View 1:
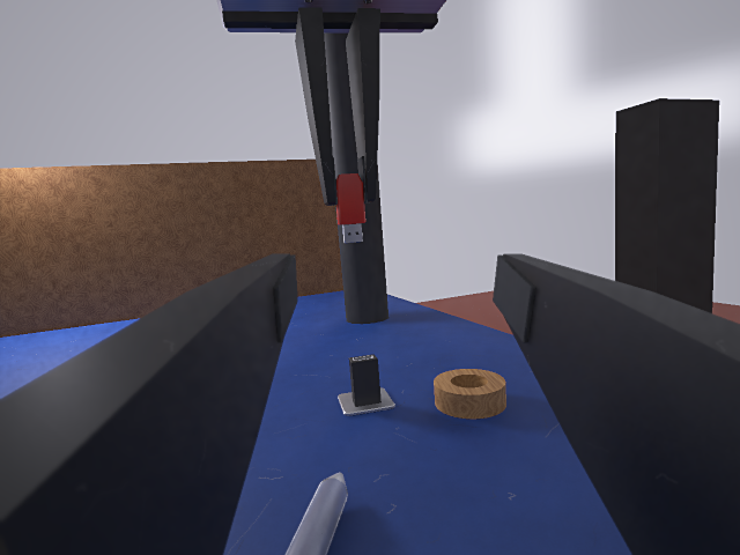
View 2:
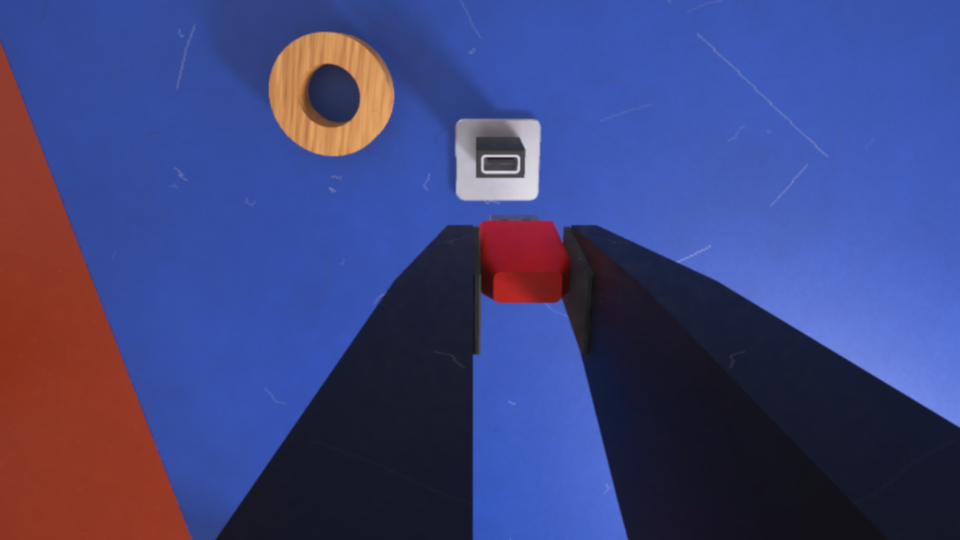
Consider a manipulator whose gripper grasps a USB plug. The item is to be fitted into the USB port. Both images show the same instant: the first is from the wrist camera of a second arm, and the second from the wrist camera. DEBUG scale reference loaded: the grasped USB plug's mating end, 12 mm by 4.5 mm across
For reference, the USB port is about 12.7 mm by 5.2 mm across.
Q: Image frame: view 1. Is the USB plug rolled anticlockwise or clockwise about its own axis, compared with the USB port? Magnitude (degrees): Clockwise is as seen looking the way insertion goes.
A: 0.0°
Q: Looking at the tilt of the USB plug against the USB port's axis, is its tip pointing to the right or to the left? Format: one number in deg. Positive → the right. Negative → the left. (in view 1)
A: 0.0
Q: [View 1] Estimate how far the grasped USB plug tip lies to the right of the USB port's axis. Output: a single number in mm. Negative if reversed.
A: 0.0
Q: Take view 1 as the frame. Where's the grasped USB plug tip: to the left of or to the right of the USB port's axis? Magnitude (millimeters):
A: 0.0 mm
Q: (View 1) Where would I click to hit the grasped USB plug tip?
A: (353, 242)
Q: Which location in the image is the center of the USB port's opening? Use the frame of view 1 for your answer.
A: (363, 358)
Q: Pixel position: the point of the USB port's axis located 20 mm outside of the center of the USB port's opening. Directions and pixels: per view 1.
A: (360, 329)
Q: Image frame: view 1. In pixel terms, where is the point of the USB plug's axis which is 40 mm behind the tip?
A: (348, 180)
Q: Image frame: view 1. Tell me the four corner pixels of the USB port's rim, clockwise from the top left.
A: (353, 358), (371, 355), (373, 357), (354, 360)
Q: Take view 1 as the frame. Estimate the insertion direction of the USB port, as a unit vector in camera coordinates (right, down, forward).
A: [0.08, 0.99, 0.14]
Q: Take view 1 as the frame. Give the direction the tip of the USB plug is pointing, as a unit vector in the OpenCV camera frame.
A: [0.08, 0.99, 0.14]
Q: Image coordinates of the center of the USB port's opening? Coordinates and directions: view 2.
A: (500, 164)
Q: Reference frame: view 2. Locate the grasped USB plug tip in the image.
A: (513, 223)
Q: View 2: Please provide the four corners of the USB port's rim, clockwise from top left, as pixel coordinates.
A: (483, 157), (517, 157), (517, 171), (483, 171)
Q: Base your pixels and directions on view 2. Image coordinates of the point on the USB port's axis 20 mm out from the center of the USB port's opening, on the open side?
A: (503, 175)
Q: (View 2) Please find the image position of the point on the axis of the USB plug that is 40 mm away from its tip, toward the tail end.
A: (526, 280)
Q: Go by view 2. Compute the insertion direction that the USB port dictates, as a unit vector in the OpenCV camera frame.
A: [0.00, -0.34, 0.94]
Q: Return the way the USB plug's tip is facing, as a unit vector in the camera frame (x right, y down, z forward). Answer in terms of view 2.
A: [0.00, -0.34, 0.94]
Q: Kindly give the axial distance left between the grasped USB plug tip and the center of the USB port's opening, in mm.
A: 78.6 mm
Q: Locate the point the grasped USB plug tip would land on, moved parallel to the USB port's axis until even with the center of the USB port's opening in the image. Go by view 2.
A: (500, 164)
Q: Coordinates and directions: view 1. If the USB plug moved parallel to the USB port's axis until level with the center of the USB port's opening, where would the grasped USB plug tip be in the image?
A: (363, 357)
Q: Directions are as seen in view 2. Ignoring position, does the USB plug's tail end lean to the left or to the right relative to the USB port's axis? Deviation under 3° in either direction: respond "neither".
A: neither
